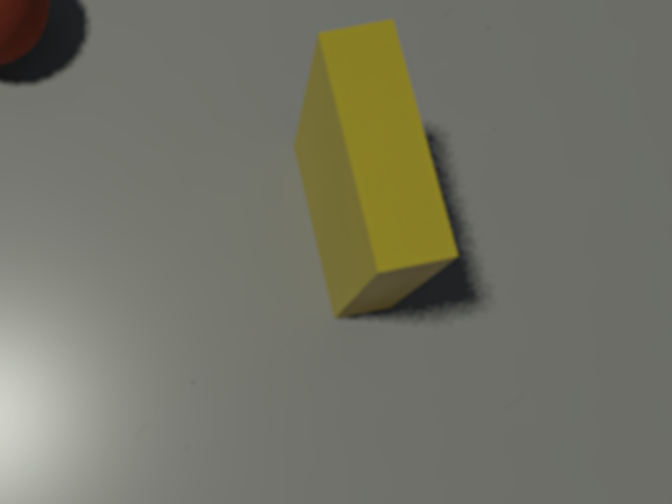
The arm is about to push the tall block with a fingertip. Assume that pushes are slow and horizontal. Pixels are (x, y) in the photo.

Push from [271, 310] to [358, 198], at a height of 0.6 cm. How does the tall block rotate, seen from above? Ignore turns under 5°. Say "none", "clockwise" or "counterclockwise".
counterclockwise
